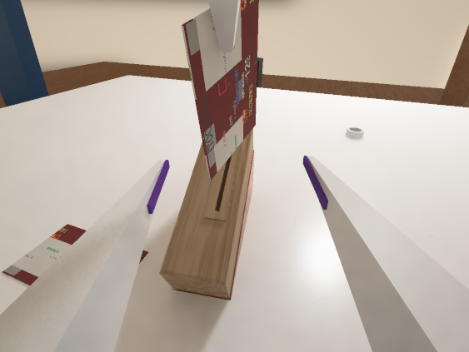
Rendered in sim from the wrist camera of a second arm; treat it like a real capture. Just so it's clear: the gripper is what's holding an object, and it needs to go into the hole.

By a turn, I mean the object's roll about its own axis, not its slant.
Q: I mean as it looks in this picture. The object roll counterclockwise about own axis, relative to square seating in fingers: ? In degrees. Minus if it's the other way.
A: -20.3
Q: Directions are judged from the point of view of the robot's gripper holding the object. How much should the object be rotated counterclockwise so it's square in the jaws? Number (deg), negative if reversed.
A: 20.3
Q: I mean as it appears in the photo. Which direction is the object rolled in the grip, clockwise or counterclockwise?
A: Clockwise
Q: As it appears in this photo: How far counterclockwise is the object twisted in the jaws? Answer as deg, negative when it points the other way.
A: -20.3
